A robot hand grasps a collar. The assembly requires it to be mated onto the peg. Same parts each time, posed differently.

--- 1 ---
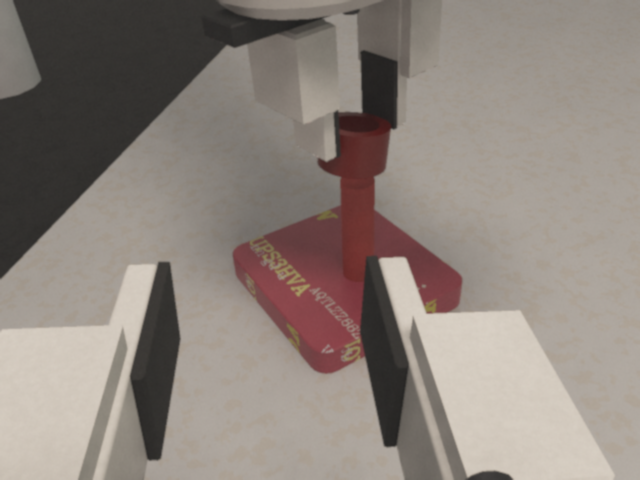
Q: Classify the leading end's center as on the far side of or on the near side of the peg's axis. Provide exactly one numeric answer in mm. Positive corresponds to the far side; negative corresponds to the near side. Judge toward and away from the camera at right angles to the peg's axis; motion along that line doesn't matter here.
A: -11
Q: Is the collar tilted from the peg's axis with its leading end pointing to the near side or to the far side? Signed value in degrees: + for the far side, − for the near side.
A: -6
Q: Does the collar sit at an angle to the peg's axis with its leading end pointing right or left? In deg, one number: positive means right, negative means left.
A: -6
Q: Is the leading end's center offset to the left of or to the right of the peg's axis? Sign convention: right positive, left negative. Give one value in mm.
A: -2
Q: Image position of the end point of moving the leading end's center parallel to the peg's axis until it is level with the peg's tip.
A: [352, 195]

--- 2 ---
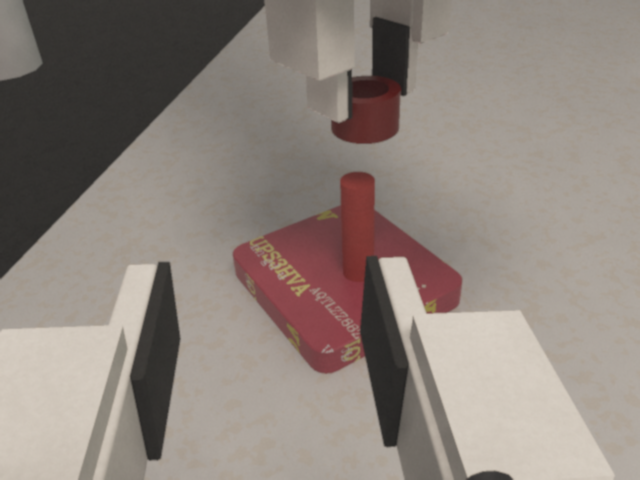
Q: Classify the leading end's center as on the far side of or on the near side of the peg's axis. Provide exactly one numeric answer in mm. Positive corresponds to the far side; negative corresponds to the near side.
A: 1
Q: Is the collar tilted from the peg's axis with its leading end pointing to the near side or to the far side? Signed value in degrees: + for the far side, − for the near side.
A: 0
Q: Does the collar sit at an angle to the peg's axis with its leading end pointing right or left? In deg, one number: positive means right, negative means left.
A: 0
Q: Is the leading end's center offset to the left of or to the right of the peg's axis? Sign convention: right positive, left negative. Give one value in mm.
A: 3
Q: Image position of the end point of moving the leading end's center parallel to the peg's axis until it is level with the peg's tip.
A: [365, 179]

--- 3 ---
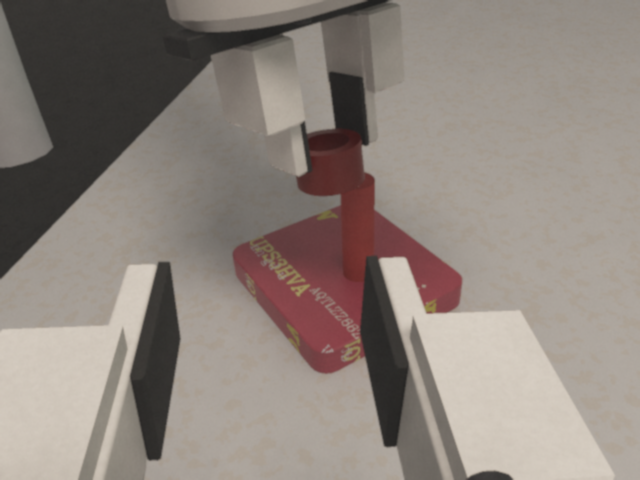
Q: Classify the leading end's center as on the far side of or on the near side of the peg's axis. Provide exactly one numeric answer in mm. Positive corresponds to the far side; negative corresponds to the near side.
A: -12
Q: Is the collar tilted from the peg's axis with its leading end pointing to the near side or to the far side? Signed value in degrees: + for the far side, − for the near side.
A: -6
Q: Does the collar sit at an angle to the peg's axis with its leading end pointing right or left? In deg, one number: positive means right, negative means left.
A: 5
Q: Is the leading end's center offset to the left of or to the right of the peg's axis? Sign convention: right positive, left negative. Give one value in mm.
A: -10
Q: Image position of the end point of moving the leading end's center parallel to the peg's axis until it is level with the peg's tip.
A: [331, 197]

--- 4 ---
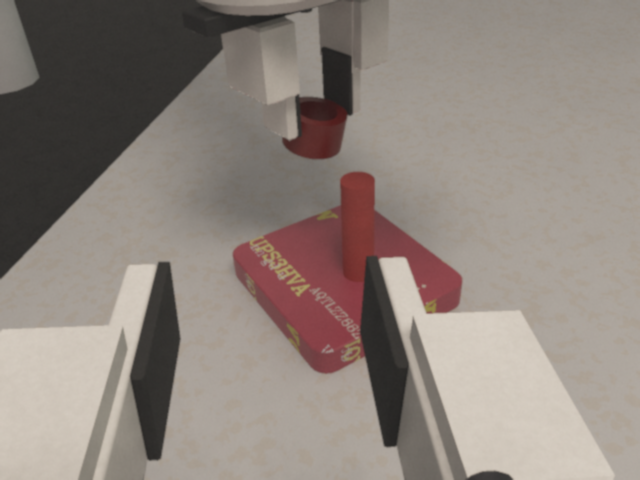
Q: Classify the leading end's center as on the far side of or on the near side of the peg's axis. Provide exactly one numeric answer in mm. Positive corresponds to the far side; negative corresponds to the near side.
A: 24
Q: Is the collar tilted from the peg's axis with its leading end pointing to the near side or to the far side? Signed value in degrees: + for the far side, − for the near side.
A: 2
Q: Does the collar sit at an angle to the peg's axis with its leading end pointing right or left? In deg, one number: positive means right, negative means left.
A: -12
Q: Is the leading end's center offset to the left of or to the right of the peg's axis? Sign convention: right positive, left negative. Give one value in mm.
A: -18
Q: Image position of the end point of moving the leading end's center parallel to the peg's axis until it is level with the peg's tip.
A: [312, 153]
